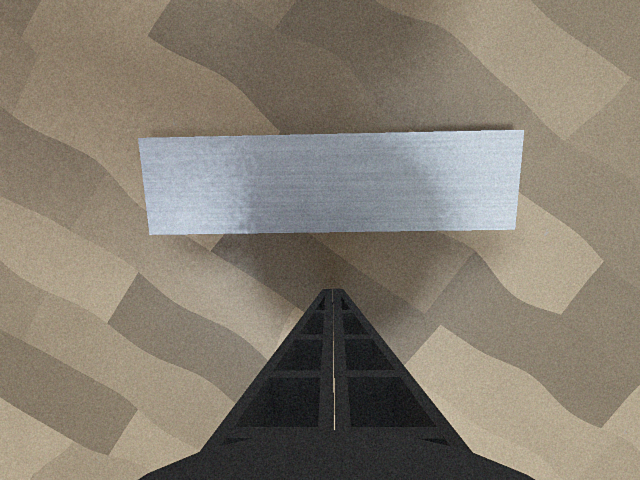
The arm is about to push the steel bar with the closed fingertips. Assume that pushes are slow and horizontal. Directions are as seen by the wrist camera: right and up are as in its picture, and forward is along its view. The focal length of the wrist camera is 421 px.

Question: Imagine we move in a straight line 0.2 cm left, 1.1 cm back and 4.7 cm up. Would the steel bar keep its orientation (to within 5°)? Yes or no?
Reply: Yes
